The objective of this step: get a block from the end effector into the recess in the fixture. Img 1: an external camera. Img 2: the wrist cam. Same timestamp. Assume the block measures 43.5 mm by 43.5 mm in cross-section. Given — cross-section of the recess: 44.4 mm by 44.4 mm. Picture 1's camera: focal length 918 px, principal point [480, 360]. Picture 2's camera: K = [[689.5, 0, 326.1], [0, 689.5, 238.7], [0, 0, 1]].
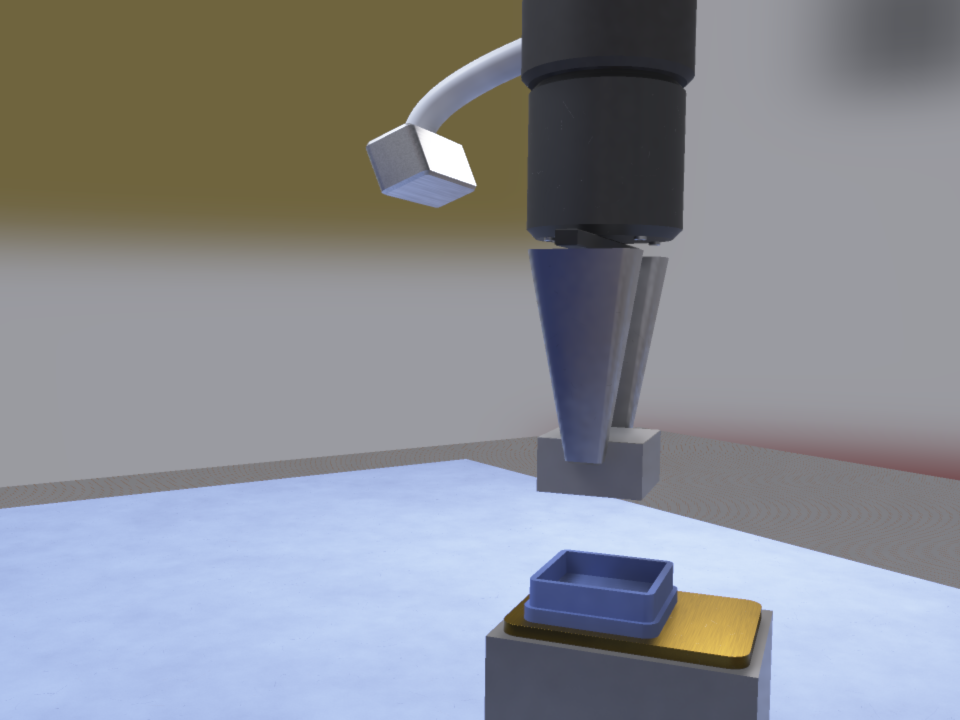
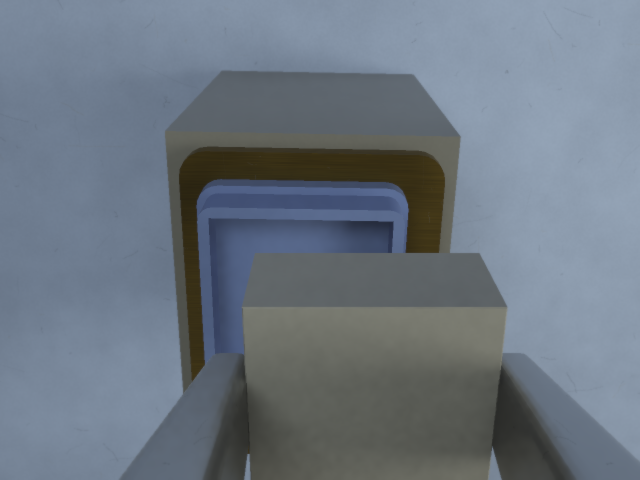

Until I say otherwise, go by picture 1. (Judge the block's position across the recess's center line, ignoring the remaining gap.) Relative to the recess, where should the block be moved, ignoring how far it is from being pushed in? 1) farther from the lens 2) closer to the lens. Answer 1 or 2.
2
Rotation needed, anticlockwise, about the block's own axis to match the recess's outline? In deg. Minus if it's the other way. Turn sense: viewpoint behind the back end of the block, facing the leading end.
-1
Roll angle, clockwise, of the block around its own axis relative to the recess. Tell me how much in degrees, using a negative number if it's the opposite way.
-1
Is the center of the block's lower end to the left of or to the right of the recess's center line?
Left
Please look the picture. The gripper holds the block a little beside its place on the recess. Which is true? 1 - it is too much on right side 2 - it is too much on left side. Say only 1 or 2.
2
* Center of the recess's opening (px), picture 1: [603, 570]
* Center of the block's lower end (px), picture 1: [600, 486]
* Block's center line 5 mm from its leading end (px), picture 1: [600, 474]
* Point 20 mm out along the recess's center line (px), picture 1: [604, 522]
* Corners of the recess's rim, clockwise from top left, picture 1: [536, 578], [566, 551], [667, 562], [647, 592]
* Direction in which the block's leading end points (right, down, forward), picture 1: [-0.01, 1.00, 0.06]
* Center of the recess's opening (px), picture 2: [300, 302]
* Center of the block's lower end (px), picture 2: [364, 349]
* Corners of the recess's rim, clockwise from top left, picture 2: [208, 218], [393, 221], [384, 378], [216, 376]
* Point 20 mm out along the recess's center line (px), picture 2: [297, 343]
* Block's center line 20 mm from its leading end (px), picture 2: [370, 408]
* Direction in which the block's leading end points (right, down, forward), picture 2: [0.00, -0.38, 0.93]
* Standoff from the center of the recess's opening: 3.20 cm
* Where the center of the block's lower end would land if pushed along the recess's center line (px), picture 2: [358, 282]
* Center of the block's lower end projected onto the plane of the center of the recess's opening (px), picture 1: [598, 559]
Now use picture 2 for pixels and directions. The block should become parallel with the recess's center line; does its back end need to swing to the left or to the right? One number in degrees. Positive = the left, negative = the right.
0
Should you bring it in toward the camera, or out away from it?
Out away from it
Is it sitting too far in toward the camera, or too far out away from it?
Too far in toward the camera
